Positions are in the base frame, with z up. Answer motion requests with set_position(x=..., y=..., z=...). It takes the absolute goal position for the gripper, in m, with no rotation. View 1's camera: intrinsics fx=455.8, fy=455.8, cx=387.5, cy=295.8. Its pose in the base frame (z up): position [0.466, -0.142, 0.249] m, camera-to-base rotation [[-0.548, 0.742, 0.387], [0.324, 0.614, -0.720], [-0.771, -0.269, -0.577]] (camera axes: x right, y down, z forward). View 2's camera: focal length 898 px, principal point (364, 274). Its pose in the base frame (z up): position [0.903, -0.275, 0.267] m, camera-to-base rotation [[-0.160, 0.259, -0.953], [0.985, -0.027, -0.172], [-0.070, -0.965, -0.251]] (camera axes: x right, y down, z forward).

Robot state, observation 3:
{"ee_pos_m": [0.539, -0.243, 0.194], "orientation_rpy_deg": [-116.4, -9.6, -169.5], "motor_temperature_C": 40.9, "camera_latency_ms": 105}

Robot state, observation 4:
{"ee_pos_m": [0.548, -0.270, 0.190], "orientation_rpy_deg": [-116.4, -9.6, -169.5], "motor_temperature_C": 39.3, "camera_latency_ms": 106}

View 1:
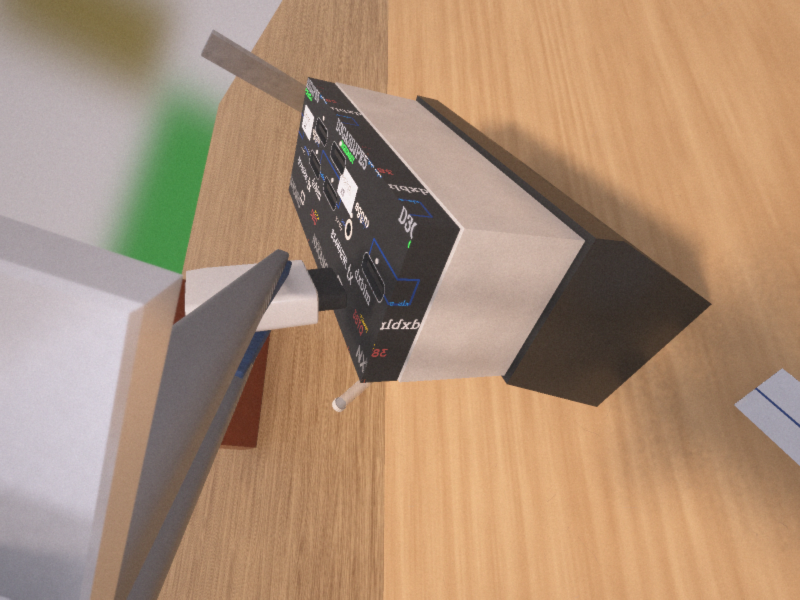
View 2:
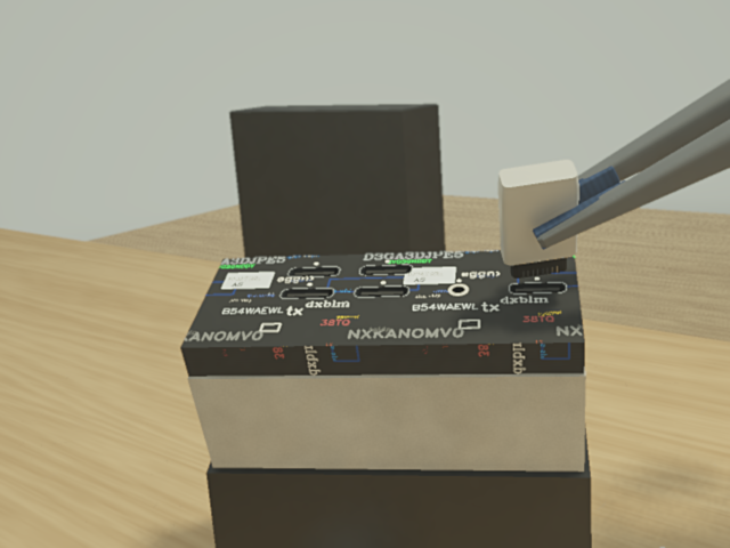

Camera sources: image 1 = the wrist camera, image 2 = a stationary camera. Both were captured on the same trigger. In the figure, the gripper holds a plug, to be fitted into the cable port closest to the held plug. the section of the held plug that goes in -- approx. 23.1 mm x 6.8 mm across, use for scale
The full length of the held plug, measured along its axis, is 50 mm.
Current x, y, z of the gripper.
[0.548, -0.270, 0.190]
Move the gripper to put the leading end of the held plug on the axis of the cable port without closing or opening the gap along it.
set_position(x=0.543, y=-0.270, z=0.192)
